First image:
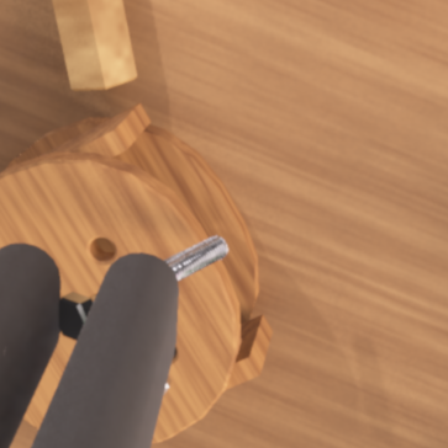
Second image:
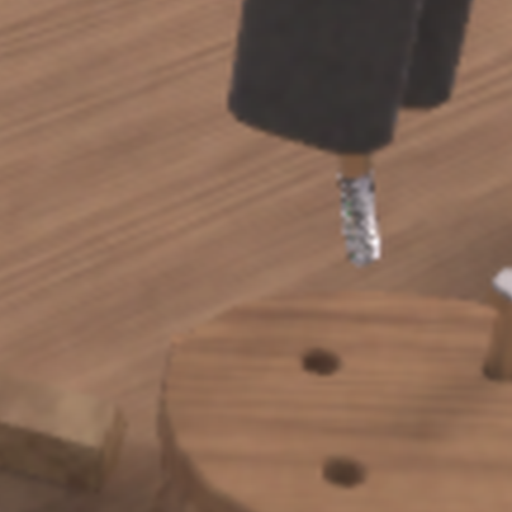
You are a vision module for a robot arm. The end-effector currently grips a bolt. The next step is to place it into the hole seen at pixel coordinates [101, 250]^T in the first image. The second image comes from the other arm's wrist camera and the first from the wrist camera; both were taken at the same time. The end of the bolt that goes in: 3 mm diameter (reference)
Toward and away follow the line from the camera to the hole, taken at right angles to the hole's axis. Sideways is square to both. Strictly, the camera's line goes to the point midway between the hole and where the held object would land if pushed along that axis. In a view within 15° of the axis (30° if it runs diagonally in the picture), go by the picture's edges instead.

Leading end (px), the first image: (218, 246)
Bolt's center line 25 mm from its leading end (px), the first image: (78, 316)
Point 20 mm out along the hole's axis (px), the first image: (53, 317)
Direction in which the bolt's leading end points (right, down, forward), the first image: [0.59, -0.28, 0.76]
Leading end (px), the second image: (362, 253)
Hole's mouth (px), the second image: (320, 361)
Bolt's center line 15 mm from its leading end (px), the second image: (354, 162)
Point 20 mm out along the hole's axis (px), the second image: (351, 170)
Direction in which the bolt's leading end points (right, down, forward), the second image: [0.25, 0.54, 0.80]
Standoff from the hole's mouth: 2 mm
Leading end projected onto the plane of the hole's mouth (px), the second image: (358, 273)
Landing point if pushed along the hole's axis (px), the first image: (222, 240)
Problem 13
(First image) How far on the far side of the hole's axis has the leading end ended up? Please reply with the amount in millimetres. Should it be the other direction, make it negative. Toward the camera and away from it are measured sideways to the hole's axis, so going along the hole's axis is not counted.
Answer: -10
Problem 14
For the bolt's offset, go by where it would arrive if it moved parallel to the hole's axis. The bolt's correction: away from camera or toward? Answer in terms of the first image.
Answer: Away from the camera.
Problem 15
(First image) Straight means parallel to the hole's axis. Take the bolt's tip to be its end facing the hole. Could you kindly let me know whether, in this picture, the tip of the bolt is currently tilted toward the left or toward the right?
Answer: The tip is tilted toward the right.
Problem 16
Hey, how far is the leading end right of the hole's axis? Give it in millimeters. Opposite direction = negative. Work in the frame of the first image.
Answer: 12
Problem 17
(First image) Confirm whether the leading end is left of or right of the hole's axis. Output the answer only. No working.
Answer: Right
